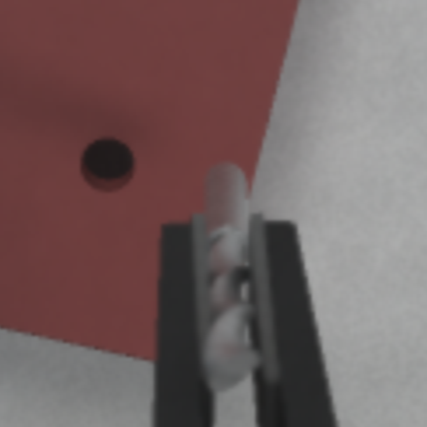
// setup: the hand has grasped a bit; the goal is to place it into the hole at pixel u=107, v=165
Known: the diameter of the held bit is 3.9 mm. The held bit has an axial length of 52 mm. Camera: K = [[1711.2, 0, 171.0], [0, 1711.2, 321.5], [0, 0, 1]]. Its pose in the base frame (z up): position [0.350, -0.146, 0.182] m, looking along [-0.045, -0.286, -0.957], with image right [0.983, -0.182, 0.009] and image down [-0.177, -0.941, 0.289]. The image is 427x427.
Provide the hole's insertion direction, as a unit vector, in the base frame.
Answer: [0.00, 0.00, -1.00]
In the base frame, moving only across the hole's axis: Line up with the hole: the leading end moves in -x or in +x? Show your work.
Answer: Move right ≈ -11.4 mm, along [0.98, -0.18, 0.00]
Move down in the image ≈ 0.4 mm, along [-0.18, -0.98, 0.00]
x: -11.4 × 0.98 + 0.4 × -0.18 = -11.2 mm
=> -x
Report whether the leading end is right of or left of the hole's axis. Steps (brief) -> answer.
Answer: Leading end at (225, 181), hole at (107, 165)
Gap along the axis ≈ 9.7 mm
Pushed straight in, it lands at (221, 161)
Its miss has a component of 113.7 px right
Scale that way ≈ 9.95 px/mm
Offset = 113.7 / 9.95 = 11.4 mm
=> right
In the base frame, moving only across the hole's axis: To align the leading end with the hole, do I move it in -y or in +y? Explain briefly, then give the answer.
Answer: Move right ≈ -11.4 mm, along [0.98, -0.18, 0.00]
Move down in the image ≈ 0.4 mm, along [-0.18, -0.98, 0.00]
y: -11.4 × -0.18 + 0.4 × -0.98 = 1.7 mm
=> +y
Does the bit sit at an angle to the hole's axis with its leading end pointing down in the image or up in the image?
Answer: up
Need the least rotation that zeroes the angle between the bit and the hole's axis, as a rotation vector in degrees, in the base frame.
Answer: [-1, 2, 0]
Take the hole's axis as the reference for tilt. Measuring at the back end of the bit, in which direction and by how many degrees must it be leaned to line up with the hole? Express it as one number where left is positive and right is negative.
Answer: -2°
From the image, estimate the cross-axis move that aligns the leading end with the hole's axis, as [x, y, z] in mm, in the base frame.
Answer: [-11.3, 1.7, 0.0]
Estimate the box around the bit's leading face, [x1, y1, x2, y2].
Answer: [204, 161, 245, 201]
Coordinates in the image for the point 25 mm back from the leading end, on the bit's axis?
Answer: (228, 255)
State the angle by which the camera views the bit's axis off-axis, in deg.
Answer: 14
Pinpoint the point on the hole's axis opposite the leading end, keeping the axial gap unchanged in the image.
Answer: (104, 185)
